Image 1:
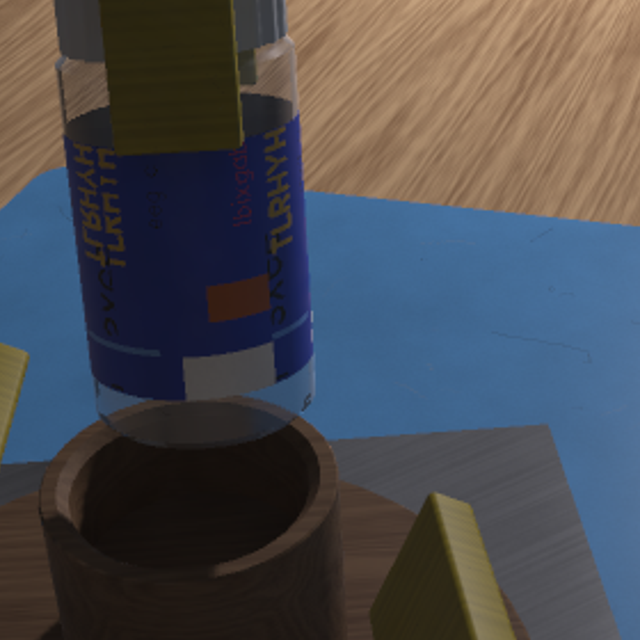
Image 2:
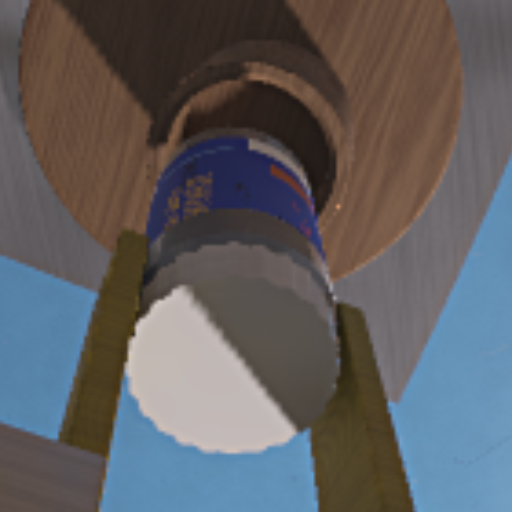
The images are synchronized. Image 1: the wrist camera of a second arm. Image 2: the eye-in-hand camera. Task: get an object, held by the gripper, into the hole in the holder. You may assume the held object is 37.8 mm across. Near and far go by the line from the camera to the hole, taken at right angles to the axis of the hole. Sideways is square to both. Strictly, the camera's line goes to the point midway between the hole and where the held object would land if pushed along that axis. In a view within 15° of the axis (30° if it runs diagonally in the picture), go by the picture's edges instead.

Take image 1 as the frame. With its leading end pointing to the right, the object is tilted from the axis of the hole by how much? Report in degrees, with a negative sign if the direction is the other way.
-1
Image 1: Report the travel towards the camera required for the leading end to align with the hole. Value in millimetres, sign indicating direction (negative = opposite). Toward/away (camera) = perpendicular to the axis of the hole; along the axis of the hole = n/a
0.2
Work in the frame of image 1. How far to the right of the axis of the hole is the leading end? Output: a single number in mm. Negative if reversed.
4.8
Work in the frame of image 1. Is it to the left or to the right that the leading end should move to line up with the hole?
left
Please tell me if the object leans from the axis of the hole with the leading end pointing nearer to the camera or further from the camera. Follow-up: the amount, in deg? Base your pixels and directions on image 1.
11° nearer
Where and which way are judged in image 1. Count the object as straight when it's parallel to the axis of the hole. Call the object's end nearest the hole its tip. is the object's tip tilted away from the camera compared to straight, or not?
no
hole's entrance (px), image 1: (187, 478)
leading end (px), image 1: (206, 405)
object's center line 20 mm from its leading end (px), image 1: (196, 295)
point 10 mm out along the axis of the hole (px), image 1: (181, 433)
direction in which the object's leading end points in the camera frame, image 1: [0.08, 0.94, 0.34]
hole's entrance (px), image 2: (245, 162)
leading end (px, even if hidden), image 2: (231, 198)
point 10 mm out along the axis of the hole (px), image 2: (239, 174)
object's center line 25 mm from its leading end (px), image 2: (232, 242)
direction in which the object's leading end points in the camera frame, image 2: [0.00, -0.37, 0.93]
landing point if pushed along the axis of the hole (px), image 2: (242, 180)
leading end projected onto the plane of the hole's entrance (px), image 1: (214, 474)
